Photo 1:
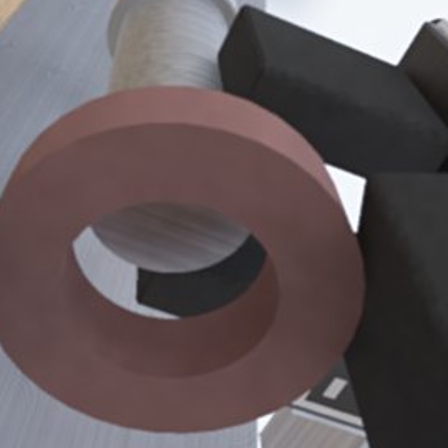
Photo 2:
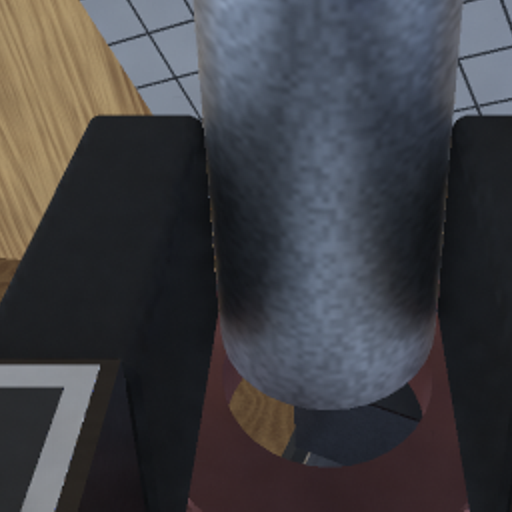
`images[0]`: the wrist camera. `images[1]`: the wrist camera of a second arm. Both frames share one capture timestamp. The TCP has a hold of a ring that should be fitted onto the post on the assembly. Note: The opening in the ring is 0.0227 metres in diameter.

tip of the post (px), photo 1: (170, 203)
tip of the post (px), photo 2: (327, 316)
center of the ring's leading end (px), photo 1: (169, 241)
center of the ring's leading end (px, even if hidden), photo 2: (327, 367)
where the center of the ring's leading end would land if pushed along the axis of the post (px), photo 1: (170, 202)
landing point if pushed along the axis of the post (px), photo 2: (327, 316)
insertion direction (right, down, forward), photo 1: [0.05, -0.42, 0.91]
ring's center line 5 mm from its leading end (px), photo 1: (168, 269)

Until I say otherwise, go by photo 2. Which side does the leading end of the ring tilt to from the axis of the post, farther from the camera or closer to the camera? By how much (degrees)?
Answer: 1° closer

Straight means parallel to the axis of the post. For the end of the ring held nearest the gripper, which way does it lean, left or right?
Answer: left

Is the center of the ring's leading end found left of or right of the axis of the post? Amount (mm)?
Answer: 0 mm
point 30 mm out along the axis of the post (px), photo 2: (328, 496)
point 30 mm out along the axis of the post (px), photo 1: (166, 409)
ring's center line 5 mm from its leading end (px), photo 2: (326, 398)

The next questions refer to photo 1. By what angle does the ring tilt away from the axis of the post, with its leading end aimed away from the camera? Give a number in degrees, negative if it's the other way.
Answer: 2
